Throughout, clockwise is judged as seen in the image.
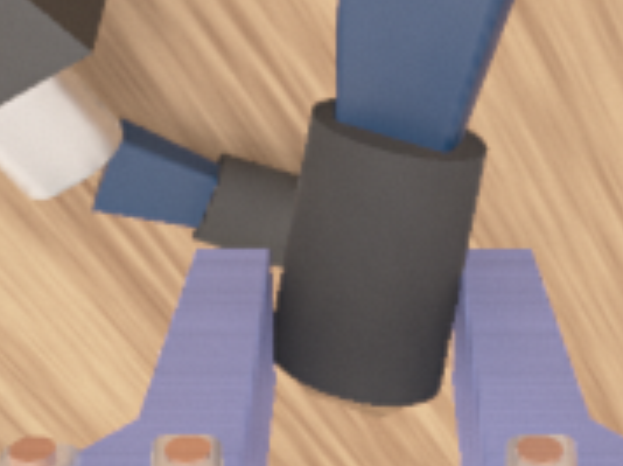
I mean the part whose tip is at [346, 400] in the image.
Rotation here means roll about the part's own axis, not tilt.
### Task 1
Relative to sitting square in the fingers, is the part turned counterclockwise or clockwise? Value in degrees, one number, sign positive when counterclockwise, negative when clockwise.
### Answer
-21
